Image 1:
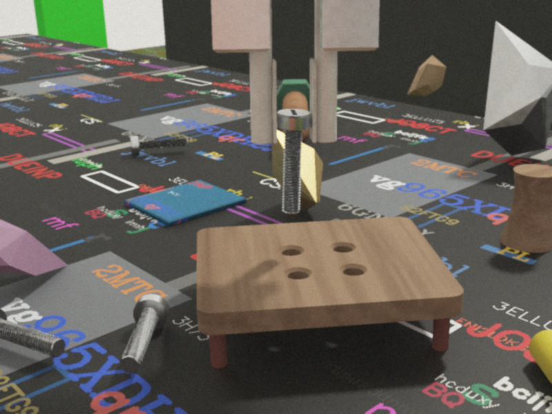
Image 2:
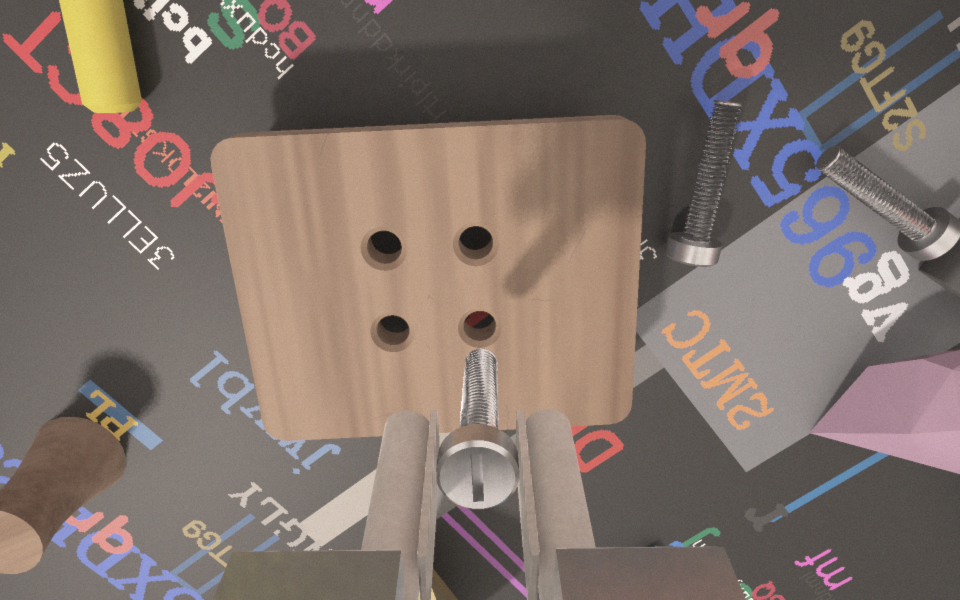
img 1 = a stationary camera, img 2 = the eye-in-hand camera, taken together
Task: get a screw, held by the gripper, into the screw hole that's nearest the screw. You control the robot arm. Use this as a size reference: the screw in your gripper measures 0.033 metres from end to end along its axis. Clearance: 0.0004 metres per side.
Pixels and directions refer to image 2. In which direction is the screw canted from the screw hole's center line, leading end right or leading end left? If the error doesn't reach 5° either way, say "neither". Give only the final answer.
neither
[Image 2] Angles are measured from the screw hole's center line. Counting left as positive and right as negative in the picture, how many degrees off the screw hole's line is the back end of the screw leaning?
2°
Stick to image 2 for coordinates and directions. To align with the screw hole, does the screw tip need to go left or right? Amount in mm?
0 mm
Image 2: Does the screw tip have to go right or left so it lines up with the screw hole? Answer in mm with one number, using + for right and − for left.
0
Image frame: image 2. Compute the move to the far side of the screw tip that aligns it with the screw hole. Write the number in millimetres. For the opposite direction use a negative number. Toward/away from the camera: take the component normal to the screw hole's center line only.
0
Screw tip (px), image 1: [290, 211]
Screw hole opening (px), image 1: [291, 250]
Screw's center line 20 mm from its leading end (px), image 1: [292, 153]
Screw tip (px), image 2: [481, 362]
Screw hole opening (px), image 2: [479, 328]
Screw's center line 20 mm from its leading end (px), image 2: [479, 423]
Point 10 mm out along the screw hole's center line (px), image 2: [481, 350]
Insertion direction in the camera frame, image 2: [-0.03, -0.38, 0.93]
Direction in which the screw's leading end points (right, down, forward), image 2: [0.02, -0.38, 0.92]
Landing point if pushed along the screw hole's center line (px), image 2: [479, 329]
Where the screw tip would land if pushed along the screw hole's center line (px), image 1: [291, 250]
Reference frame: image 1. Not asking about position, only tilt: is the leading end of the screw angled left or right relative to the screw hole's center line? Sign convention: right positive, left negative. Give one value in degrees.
-2
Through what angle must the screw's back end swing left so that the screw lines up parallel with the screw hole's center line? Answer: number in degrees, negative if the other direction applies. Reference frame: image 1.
2
